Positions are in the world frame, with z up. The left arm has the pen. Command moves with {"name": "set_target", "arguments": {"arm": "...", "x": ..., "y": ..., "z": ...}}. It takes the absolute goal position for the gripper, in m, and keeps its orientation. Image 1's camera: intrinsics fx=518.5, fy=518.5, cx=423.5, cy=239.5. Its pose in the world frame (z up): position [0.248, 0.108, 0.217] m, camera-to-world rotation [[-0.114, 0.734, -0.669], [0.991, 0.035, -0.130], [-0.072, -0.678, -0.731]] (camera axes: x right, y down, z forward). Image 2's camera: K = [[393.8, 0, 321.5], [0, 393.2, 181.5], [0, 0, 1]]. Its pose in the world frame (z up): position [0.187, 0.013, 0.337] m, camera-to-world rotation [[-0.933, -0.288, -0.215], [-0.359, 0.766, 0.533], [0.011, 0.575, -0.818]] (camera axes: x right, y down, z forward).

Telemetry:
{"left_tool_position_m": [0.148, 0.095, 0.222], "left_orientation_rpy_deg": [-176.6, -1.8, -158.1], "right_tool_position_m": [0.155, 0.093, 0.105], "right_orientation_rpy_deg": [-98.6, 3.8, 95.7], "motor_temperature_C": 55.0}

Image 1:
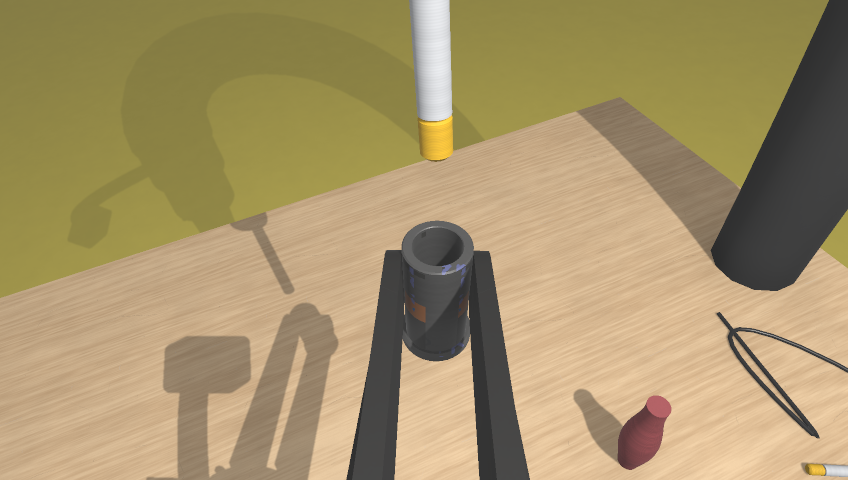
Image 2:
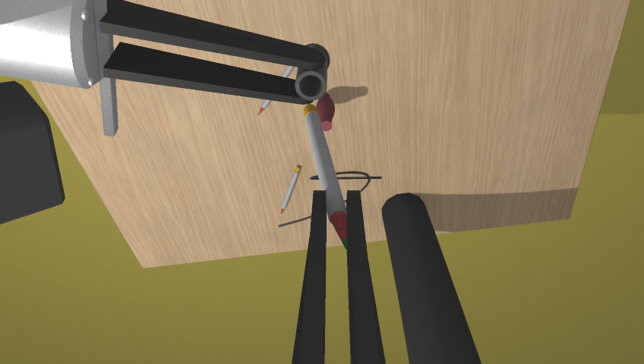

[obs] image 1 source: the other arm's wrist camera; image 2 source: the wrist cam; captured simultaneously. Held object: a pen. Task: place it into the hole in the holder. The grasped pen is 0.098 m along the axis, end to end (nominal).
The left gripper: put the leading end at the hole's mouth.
{"name": "set_target", "arguments": {"arm": "left", "x": 0.148, "y": 0.094, "z": 0.193}}

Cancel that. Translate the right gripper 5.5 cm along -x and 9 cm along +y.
{"name": "set_target", "arguments": {"arm": "right", "x": 0.100, "y": 0.183, "z": 0.105}}
